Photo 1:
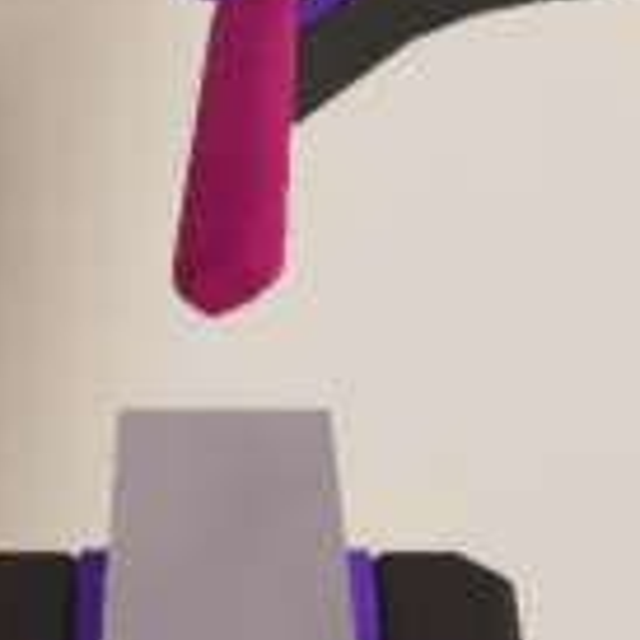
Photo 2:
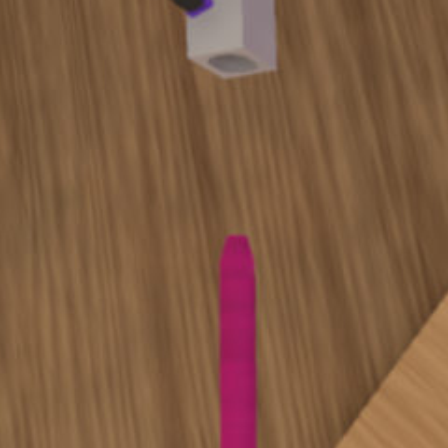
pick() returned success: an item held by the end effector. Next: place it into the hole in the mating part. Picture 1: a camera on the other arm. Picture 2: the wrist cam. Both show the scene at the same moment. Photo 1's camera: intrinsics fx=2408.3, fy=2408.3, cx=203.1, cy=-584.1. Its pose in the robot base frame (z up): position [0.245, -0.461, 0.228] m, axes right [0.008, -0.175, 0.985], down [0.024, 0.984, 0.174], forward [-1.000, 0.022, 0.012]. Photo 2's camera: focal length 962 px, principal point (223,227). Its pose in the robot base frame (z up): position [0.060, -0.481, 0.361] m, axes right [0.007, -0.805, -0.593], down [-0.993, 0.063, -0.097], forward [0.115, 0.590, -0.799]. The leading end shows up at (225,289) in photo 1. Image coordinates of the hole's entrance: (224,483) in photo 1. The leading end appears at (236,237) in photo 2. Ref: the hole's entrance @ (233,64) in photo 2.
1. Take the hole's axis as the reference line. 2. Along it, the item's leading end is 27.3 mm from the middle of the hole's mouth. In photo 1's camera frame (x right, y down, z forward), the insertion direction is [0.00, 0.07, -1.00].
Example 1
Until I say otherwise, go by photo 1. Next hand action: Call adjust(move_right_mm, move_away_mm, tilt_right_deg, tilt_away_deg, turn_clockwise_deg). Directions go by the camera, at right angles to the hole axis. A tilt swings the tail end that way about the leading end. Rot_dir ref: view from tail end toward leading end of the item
adjust(-0.3, -0.1, -3, 0, -26)
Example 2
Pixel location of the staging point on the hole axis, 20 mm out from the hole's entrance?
(221,333)
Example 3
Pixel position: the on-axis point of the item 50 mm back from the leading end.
(249,56)
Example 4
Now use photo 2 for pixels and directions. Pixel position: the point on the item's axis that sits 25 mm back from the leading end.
(238,406)
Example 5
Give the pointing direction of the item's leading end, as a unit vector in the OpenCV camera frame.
[0.00, -0.98, 0.19]
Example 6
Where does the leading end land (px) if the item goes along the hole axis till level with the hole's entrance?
(231,63)
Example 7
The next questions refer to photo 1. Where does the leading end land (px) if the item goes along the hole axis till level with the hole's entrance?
(230,486)
